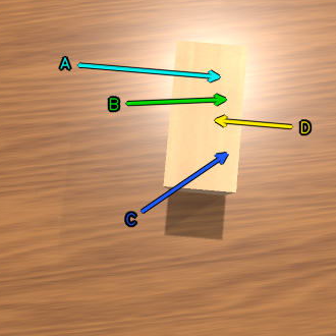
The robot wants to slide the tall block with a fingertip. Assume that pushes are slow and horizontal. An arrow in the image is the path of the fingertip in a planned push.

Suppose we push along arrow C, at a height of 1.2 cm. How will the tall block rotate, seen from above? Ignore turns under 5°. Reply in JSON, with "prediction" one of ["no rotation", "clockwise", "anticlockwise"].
{"prediction": "anticlockwise"}

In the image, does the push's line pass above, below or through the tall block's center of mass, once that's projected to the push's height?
Below it

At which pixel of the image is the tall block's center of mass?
(204, 128)

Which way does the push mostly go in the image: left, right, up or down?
right

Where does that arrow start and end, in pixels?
From (142, 211) to (225, 154)
